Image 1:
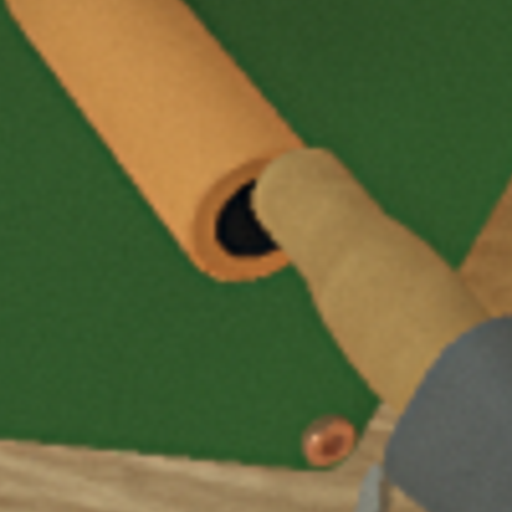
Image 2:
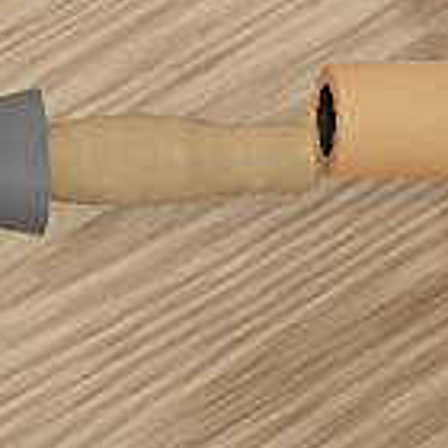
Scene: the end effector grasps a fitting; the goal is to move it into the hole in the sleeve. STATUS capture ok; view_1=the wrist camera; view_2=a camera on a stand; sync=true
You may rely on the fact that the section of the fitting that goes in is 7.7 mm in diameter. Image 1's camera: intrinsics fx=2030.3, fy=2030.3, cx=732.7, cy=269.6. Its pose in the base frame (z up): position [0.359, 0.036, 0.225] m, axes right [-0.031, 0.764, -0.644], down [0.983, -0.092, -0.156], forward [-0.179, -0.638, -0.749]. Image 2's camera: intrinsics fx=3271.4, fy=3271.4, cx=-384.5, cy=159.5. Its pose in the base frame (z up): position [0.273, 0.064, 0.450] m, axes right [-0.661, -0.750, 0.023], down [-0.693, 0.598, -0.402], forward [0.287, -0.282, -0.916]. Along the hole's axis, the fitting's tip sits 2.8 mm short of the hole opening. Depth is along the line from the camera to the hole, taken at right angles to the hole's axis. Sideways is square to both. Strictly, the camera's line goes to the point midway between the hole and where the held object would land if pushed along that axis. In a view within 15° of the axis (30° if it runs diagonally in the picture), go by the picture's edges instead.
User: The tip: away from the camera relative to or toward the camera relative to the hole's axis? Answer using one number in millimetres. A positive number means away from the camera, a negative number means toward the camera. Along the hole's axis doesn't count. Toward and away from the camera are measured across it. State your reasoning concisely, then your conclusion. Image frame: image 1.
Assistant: Image 1: tip at x=297, y=187, hole at x=261, y=217
Image 2: tip at x=306, y=157, hole at x=326, y=120
Let g be the gap along the axis, d the offset away from image 1's camera, and s the offset to the right in image 1
s ≈ 3.7 mm
In image 1 it looks -0.2 mm out along the axis: 0.68 g + 0.73 d - 0.01 s = -0.2
In image 2 it looks 2.1 mm out along the axis: 0.97 g + 0.24 d + 0.03 s = 2.1
Solving: g = 2.7 mm, d = -2.8 mm
So: -2.8

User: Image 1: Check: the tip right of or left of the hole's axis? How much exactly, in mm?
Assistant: Right, 3.7 mm
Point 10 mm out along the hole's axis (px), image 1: x=316, y=288
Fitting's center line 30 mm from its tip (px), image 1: x=486, y=417
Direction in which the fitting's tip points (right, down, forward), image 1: [-0.57, -0.56, 0.61]
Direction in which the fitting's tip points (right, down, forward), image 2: [1.00, -0.02, 0.03]
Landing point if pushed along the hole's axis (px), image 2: x=332, y=156
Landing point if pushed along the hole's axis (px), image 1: x=281, y=168
